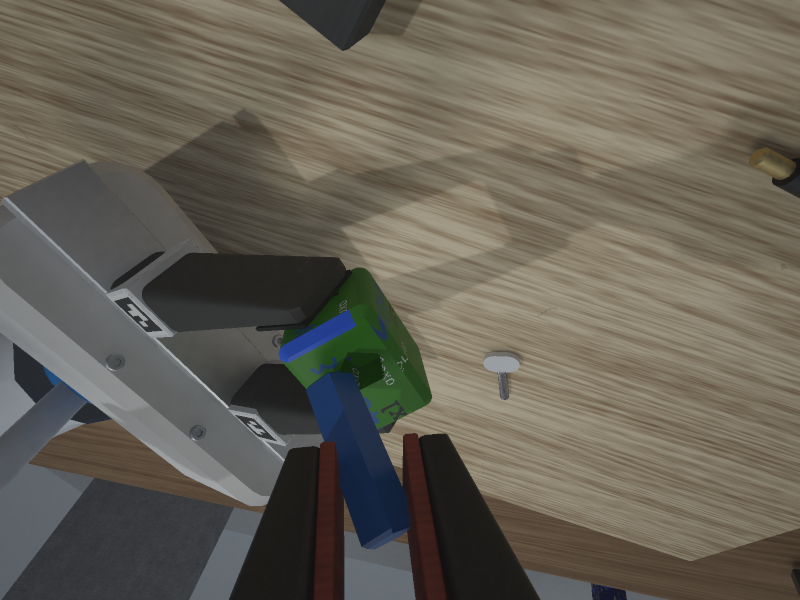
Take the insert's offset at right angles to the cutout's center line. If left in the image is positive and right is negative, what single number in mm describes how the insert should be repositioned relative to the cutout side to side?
-6.2 mm

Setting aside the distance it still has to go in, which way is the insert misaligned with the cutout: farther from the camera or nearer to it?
Farther

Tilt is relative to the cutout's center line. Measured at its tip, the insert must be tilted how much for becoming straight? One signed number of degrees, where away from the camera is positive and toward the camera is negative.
+23°

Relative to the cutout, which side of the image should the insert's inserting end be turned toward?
Right

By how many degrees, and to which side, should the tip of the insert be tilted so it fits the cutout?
20° to the right

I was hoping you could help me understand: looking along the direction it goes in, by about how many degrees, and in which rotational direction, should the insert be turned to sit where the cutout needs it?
28° counterclockwise

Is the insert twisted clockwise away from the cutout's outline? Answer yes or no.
Yes
